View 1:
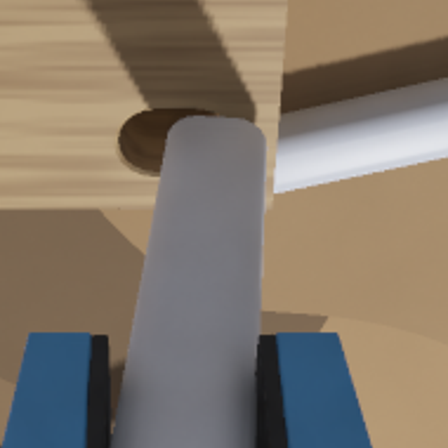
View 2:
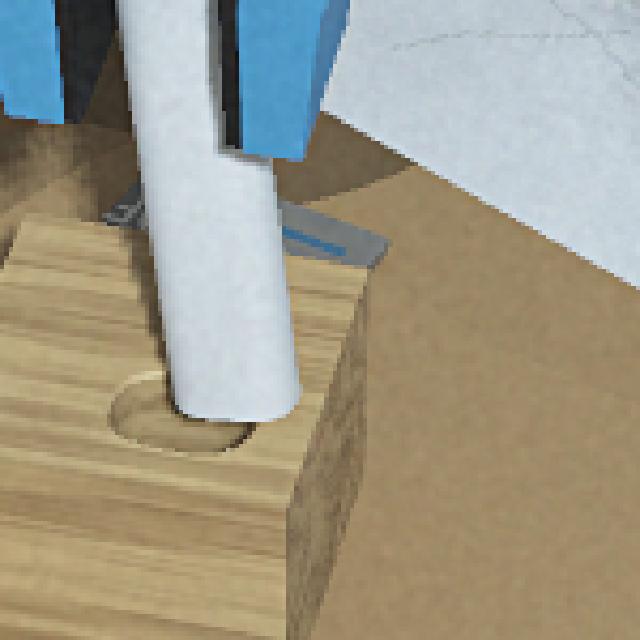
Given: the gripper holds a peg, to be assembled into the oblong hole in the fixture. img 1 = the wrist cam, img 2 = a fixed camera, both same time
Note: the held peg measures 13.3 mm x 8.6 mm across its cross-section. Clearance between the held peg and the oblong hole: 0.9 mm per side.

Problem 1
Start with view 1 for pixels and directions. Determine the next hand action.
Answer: Swing the peg's tail end 6° right and 3° to the far side, pivoting on its leading end. Move the peg 5.6 mm left and 1.1 mm to the far side. Then slide it straight in.
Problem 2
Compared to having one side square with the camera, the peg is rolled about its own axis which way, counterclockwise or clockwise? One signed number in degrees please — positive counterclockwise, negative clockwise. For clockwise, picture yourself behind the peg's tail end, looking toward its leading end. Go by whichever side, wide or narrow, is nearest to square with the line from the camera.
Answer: 4
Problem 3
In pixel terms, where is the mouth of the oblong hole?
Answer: (174, 142)
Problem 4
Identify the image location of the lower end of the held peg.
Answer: (216, 144)
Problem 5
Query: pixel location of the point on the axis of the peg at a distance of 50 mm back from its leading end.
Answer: (184, 438)
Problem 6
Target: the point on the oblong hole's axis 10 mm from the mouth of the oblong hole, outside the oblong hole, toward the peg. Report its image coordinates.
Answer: (175, 189)
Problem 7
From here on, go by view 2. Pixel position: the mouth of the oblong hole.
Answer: (181, 412)
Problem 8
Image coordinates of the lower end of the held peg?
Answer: (236, 394)
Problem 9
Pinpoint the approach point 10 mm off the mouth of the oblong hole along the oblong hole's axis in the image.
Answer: (180, 341)
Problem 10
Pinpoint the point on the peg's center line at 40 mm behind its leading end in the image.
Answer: (194, 77)
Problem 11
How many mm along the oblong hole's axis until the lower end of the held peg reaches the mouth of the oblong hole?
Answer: 2.5 mm
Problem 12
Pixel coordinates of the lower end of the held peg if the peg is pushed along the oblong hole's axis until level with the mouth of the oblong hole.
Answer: (237, 411)
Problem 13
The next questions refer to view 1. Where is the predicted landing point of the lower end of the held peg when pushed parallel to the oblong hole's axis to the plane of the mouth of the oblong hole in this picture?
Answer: (215, 133)
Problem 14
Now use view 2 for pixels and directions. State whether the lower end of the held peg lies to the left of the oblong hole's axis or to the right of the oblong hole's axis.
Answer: Right
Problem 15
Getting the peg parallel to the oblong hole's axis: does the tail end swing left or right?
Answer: Right
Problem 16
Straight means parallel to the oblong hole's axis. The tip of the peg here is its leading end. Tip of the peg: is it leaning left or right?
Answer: Right.
